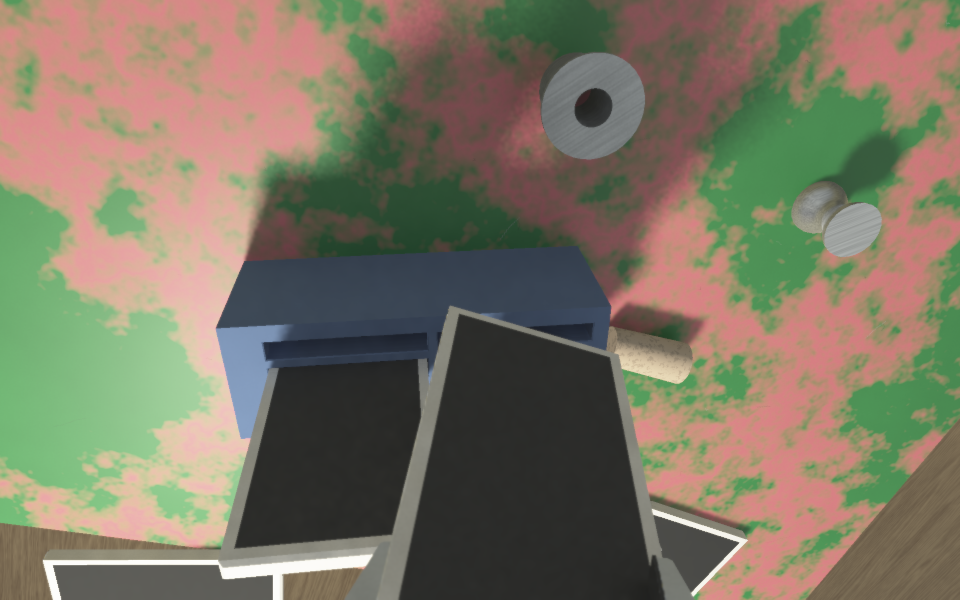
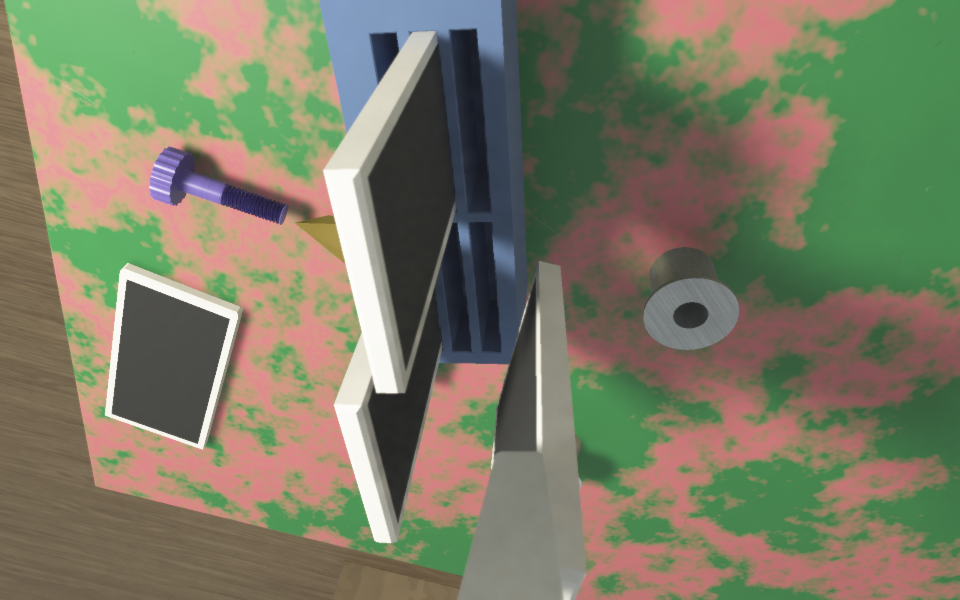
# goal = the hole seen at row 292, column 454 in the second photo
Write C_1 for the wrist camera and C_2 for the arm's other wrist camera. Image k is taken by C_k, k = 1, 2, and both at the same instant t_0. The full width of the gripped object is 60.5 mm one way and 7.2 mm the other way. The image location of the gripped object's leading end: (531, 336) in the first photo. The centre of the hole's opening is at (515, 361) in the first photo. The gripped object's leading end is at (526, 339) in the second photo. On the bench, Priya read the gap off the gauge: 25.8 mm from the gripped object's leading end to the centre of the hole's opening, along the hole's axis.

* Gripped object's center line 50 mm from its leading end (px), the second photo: (524, 429)
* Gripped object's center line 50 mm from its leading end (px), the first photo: (531, 426)
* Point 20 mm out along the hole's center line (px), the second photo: (446, 325)
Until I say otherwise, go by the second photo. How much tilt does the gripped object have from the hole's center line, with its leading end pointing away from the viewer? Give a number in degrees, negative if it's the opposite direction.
11
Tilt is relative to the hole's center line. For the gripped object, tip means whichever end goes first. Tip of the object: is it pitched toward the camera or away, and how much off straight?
Away, 11°
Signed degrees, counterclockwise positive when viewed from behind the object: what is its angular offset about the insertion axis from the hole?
-16
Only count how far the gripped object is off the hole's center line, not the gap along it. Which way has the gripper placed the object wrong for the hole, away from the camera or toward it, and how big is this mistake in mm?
Toward the camera, 5 mm.
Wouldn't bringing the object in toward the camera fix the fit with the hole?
No
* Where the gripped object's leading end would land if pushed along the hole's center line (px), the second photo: (530, 294)
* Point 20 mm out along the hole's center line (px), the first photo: (523, 392)
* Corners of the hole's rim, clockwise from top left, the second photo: (435, 223), (457, 222), (471, 352), (452, 351)
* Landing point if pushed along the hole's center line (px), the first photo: (519, 299)
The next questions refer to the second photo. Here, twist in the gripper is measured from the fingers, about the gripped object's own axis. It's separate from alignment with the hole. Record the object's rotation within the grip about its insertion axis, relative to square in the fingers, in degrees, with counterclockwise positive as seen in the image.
-16°
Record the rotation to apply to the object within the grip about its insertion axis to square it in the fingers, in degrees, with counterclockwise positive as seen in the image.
+16°
